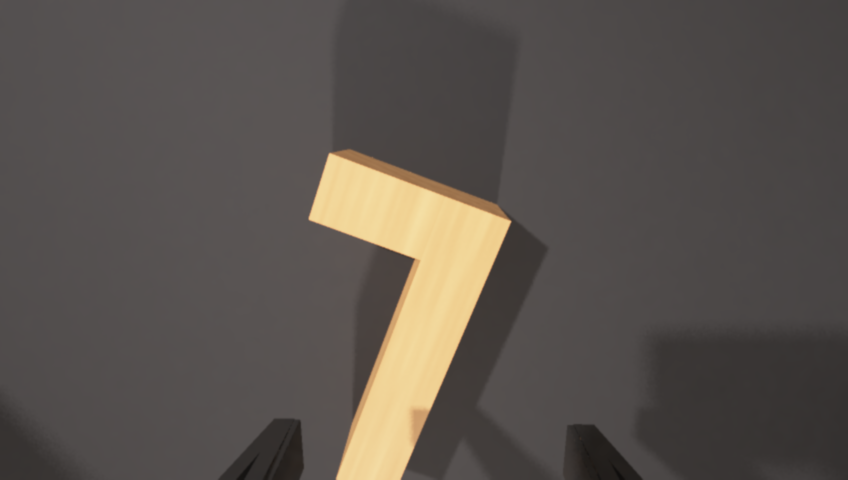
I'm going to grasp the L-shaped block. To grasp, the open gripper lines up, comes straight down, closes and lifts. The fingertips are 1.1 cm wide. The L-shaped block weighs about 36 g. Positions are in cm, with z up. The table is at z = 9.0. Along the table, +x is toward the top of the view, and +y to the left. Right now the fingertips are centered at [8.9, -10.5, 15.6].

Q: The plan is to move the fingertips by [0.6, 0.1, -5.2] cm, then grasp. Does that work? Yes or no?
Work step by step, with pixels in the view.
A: Open fingertips: [349, 309] and [515, 311]
Their height above the table: 1.4 cm
Way in: clear.
The fingers overlap it by 1.2 cm from their tips.
Width at the pads: 2.2 cm
Once gripped, the pads press on it about 5° from head-on.
Weight: about 36 g
Center of mass: [409, 306], 0.6 cm horizontally from the middle of where it's gripped
The pads can hold that.
Answer: Yes

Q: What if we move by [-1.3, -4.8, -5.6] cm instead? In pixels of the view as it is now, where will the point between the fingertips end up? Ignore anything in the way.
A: [583, 361]

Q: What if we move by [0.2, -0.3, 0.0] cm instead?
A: [449, 435]

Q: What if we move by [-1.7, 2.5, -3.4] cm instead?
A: [342, 412]

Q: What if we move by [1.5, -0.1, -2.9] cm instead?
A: [437, 314]

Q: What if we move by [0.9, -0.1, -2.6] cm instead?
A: [438, 342]
